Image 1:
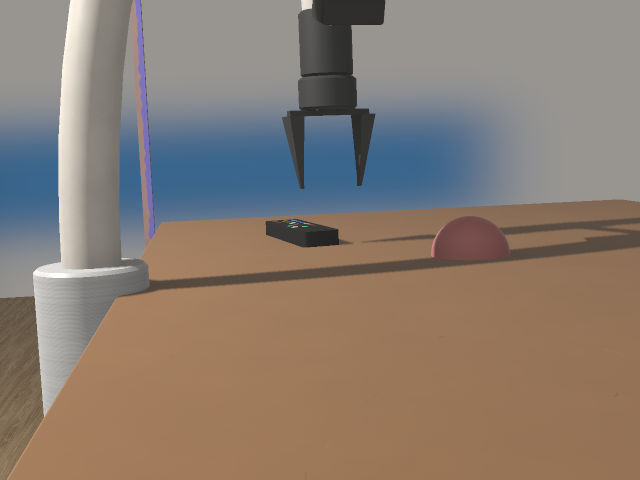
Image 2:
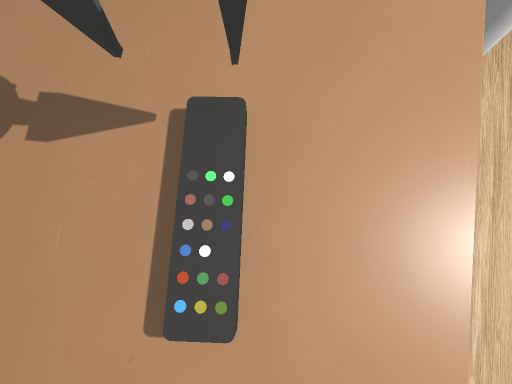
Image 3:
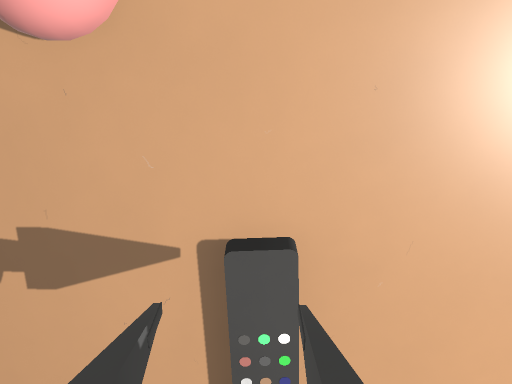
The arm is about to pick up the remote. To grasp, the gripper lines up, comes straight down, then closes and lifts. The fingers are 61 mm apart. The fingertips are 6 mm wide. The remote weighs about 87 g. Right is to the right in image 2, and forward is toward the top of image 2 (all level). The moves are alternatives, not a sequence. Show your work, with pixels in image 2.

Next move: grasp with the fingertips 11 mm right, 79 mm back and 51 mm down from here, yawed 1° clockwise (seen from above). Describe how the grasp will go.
Open fingertips: (161, 211) and (254, 220)
Their height above the table: 12 mm
Way in: clear.
The fingers overlap it by 5 mm from their tips.
Width at the pads: 41 mm
Once gripped, the pads press on it head-on.
Weight: about 87 g
Center of mass: (210, 208), 5 mm horizontally from the middle of where it's gripped
The pads can hold that.
Answer: It's held firmly, and lifts cleanly.

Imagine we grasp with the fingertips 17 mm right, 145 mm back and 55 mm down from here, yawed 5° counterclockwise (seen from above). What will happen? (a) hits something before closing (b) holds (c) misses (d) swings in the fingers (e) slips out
Open fingertips: (163, 324) and (264, 324)
Their height above the table: 8 mm
Way in: clear.
The fingers overlap it by 9 mm from their tips.
Width at the pads: 41 mm
Once gripped, the pads press on it head-on.
Weight: about 87 g
Center of mass: (210, 208), 71 mm horizontally from the middle of where it's gripped
The pads can hold that.
Answer: b

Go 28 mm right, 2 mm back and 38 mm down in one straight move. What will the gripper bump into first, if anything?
Path of the gripper's tip: (176, 57) to (233, 99)
Height above the table: 62 mm to 25 mm
Nothing is in the way.
Answer: Nothing

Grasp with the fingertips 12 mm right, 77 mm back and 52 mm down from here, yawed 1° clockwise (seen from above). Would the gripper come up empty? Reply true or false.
Open fingertips: (163, 208) and (255, 217)
Their height above the table: 11 mm
Way in: clear.
The fingers overlap it by 6 mm from their tips.
Width at the pads: 41 mm
Once gripped, the pads press on it head-on.
Weight: about 87 g
Center of mass: (210, 208), 3 mm horizontally from the middle of where it's gripped
The pads can hold that.
Answer: false

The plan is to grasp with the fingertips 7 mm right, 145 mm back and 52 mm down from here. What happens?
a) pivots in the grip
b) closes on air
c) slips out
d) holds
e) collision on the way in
Open fingertips: (147, 320) and (248, 330)
Their height above the table: 11 mm
Way in: clear.
The fingers overlap it by 6 mm from their tips.
Width at the pads: 41 mm
Once gripped, the pads press on it head-on.
Weight: about 87 g
Center of mass: (210, 208), 72 mm horizontally from the middle of where it's gripped
The pads can hold that.
Answer: d

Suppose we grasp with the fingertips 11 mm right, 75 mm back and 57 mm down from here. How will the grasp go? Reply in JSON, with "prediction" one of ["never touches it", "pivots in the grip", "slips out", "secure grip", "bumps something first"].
Open fingertips: (165, 207) and (254, 214)
Their height above the table: 5 mm
Way in: clear.
The fingers overlap it by 12 mm from their tips.
Width at the pads: 41 mm
Once gripped, the pads press on it head-on.
Weight: about 87 g
Center of mass: (210, 208), 1 mm horizontally from the middle of where it's gripped
The pads can hold that.
Answer: {"prediction": "secure grip"}
